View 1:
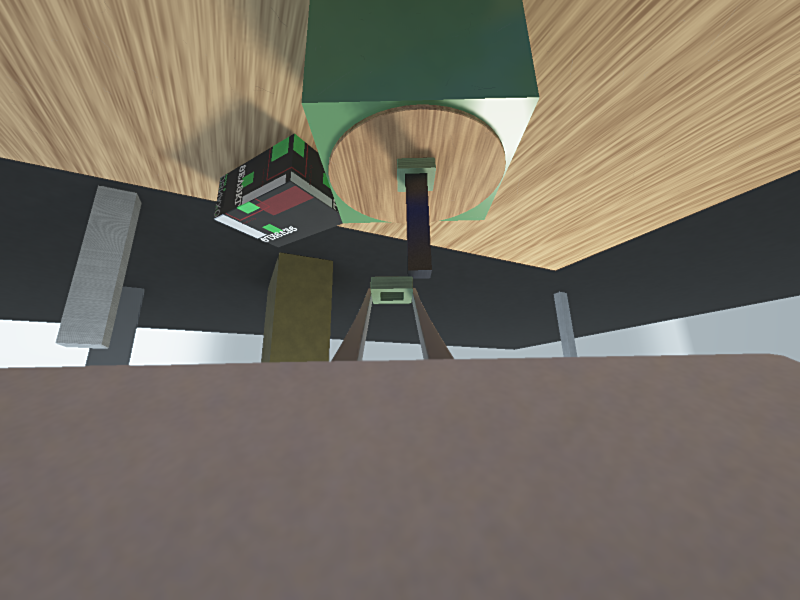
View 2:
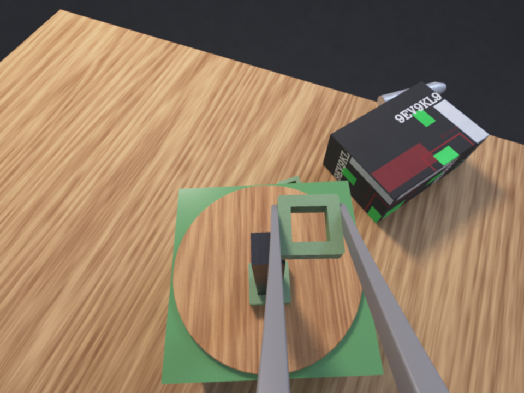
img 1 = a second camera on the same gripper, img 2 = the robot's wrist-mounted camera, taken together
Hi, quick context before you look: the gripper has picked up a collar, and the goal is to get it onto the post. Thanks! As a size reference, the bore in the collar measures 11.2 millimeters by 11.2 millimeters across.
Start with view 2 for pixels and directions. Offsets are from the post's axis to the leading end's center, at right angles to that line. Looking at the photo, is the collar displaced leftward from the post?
No

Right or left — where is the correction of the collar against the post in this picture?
Left

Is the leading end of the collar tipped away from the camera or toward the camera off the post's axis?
Away

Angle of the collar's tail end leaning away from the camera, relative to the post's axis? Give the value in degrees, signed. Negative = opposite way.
-4

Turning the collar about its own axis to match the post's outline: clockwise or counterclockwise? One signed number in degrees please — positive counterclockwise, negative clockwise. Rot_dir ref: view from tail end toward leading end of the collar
+2

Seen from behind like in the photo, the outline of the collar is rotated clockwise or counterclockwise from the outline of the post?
clockwise

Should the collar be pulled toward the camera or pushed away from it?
pulled

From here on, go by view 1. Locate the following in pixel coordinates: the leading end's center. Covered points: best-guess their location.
(391, 284)

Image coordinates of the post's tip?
(419, 274)

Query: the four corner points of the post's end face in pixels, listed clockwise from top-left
(408, 270), (431, 269), (430, 278), (407, 278)

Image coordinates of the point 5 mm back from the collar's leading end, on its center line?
(392, 294)

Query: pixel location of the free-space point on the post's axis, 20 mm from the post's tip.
(421, 315)

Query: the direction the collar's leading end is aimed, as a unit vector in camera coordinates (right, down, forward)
[-0.02, -0.94, 0.35]

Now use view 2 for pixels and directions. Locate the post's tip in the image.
(267, 247)

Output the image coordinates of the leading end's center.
(307, 229)

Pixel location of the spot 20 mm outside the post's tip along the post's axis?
(266, 224)

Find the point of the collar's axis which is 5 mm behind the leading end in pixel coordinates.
(309, 224)

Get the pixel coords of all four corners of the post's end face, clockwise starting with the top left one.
(250, 232), (283, 231), (285, 263), (251, 265)

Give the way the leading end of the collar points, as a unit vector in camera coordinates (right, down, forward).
[0.03, 0.39, 0.92]

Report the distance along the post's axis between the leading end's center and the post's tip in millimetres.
3 mm

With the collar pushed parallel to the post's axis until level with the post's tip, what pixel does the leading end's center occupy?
(307, 233)

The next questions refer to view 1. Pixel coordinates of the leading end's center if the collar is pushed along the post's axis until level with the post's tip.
(391, 278)
